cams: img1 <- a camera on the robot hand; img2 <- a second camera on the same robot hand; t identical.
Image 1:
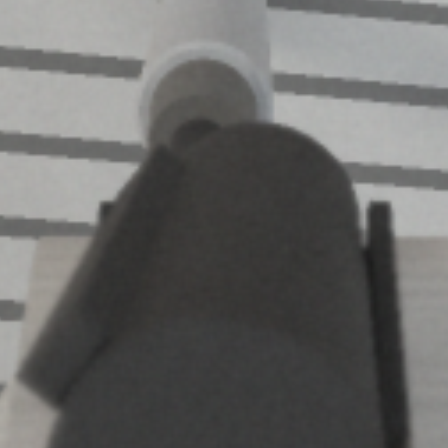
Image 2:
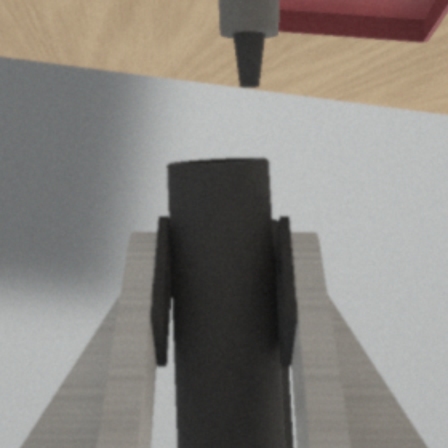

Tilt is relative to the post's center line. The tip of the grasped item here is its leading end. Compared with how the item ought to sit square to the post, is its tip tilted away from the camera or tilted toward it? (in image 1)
Away from the camera
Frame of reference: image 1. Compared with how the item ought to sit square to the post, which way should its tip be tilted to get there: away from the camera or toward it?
Toward it
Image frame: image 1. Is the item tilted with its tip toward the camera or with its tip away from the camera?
It's tilted 4° with its tip away from the camera.
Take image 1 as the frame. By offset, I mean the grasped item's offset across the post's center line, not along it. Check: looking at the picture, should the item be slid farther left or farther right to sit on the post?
Farther left
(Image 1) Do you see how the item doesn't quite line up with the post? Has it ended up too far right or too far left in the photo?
It's ended up too far right.
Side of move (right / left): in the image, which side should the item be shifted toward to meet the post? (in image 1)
Left
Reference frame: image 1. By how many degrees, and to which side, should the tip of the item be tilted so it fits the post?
3° to the left
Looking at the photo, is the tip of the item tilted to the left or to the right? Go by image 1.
To the right.
